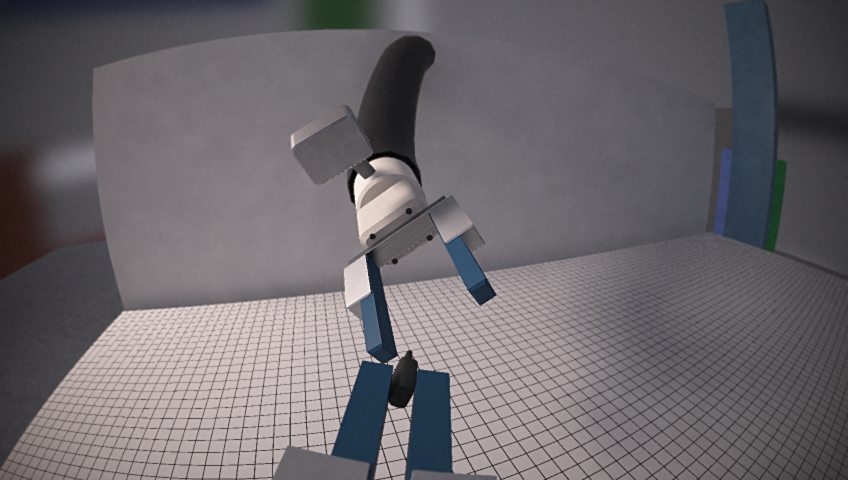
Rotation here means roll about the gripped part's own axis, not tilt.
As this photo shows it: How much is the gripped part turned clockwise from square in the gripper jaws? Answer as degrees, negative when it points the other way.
15.3
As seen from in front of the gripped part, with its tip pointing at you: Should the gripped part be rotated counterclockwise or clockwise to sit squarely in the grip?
Clockwise
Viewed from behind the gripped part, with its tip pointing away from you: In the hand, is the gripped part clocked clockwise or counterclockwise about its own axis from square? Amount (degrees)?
15.3 degrees clockwise
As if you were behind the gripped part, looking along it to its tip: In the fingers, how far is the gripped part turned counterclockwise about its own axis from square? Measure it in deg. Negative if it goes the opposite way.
-15.3
